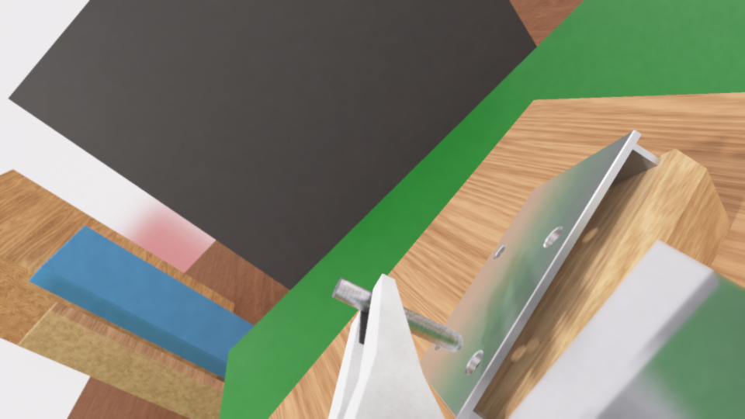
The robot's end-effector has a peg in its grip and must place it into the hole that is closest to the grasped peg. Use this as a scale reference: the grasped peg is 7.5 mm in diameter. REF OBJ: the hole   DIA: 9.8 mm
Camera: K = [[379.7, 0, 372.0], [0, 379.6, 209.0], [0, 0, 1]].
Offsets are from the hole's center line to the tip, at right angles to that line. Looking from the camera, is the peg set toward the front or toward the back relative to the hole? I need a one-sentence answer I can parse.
It is set toward the front.
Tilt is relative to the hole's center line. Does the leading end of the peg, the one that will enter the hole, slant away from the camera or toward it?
away
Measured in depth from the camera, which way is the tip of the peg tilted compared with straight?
Away from the camera
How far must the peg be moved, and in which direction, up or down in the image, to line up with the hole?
2 mm down
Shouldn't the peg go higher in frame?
No
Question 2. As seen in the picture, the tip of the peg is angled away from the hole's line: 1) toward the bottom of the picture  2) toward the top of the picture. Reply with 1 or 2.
2
